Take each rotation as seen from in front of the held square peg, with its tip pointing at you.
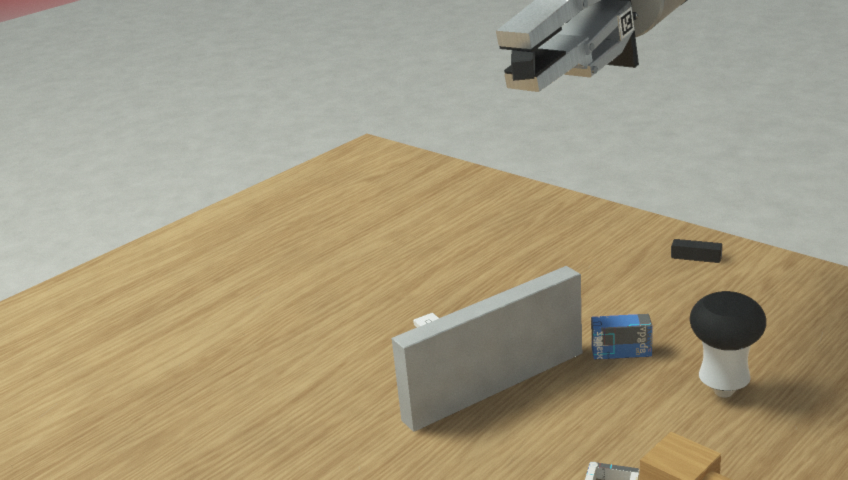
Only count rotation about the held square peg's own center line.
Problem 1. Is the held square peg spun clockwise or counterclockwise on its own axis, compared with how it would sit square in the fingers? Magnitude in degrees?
4 deg clockwise

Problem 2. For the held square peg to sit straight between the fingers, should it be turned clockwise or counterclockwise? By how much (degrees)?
4 deg counterclockwise
